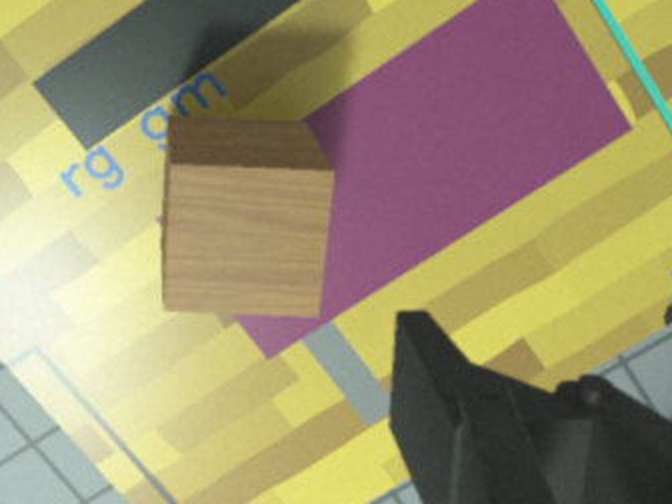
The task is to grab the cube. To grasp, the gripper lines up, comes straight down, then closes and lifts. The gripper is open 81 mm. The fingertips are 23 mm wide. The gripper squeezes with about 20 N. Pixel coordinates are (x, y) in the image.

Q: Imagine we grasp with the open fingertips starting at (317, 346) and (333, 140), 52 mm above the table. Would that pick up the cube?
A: Yes
